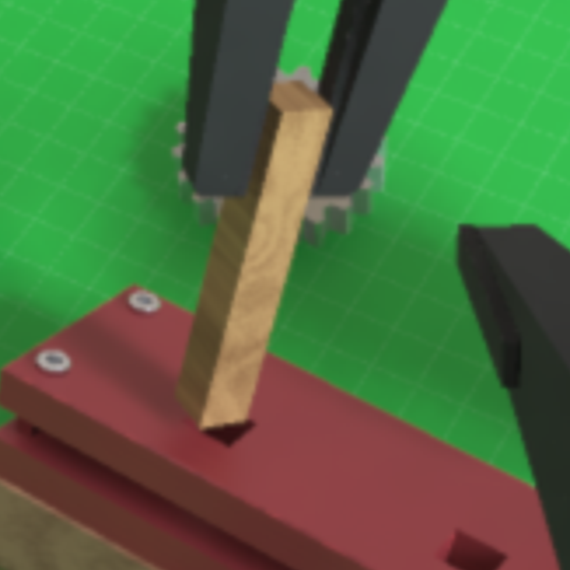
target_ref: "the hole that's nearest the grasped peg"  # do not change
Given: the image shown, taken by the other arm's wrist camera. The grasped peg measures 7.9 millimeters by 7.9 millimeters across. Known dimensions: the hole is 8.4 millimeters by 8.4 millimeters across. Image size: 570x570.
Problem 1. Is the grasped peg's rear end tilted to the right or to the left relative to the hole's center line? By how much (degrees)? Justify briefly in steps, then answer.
Tip at (209,408)
50 mm back along its center line: (289,108)
If it were straight, that would be at (283,105)
The difference has a component of 6.5 px to the right
At about 7.54 px/mm, that's 6.5 / 7.54 = 0.9 mm
Its rear end leans asin(0.9 / 50) = 1° that way, so its tip points to the left
Answer: Right, 1°

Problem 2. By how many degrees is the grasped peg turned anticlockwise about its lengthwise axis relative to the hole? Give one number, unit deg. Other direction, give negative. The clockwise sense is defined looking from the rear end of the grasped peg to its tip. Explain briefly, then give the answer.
Across its tip, its midline runs from (186,411) to (232,404)
Matched to the hole, that would run from (195,419) to (223,397)
So it's rolled about 28° clockwise
Answer: -28

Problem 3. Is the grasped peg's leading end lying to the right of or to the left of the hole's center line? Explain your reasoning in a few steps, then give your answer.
Tip at (209,408), hole at (220,423)
Gap along the axis ≈ 3.2 mm
Pushed straight in, it lands at (205,425)
Its miss has a component of 13.6 px to the left
Scale that way ≈ 6.73 px/mm
Offset = 13.6 / 6.73 = 2.0 mm
Answer: Left

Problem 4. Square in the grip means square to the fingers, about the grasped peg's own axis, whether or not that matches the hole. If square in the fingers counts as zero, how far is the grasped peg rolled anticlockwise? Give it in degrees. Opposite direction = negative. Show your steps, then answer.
Across its tip, its midline runs from (186,411) to (232,404)
Square in the fingers, that would run from (185,409) to (234,407)
So it's rolled about 10° anticlockwise
Answer: 10

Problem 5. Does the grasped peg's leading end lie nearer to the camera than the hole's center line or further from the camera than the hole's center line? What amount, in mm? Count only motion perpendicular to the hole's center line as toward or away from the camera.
Nearer, 1.5 mm

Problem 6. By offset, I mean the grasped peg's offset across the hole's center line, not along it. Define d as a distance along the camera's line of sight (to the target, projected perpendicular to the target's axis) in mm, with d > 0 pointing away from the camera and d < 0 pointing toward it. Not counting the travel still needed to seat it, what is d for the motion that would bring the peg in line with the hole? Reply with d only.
1.5
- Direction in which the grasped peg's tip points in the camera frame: [-0.21, 0.82, 0.54]
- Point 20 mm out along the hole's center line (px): (247,311)
